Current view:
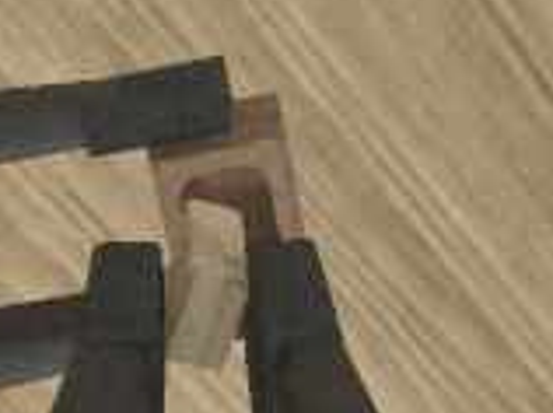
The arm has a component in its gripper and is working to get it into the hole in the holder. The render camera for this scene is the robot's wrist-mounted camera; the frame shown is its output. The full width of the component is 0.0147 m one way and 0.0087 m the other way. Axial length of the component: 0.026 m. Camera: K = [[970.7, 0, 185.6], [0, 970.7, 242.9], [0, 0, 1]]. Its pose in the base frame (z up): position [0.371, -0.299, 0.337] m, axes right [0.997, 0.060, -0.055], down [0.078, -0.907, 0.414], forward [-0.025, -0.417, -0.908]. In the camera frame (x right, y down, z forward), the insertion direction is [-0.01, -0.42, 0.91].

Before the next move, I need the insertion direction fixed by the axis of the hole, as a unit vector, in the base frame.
[-0.06, 0.00, -1.00]

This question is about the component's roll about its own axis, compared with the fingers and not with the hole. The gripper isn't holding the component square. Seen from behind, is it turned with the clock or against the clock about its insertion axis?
It's turned with the clock.

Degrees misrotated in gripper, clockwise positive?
+17°

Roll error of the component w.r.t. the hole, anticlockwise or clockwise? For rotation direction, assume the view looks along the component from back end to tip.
Clockwise

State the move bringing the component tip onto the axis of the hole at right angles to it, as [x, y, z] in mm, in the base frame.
[6.1, -5.7, -0.4]

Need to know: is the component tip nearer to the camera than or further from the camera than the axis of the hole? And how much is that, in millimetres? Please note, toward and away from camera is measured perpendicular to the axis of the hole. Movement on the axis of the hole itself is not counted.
6.5 mm nearer

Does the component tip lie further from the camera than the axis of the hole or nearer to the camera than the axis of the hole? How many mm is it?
6.5 mm nearer

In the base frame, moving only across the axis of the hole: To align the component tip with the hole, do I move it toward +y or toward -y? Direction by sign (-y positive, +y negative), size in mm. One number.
+5.7

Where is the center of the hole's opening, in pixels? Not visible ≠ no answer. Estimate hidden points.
(231, 227)

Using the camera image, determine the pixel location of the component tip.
(202, 244)

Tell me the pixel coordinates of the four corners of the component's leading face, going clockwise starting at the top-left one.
(191, 200), (236, 212), (211, 285), (168, 274)

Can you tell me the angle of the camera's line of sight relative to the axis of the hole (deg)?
24

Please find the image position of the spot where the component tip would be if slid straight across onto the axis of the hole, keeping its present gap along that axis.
(237, 277)

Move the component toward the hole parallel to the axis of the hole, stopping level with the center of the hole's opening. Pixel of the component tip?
(199, 196)
